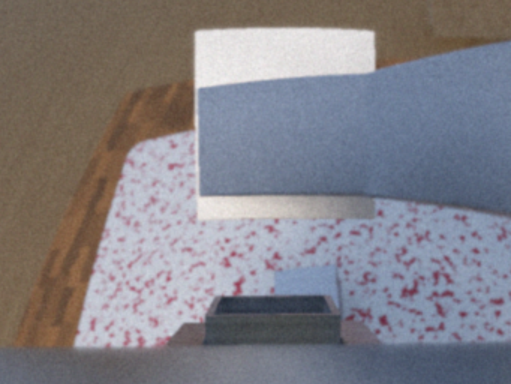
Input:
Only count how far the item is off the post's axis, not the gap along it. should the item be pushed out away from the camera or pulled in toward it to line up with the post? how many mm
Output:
pushed out away from the camera, 4.1 mm
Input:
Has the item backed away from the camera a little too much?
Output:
No
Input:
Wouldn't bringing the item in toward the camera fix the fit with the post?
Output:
No
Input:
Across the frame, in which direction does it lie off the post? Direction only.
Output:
right
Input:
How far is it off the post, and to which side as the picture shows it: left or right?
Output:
2.7 mm to the right
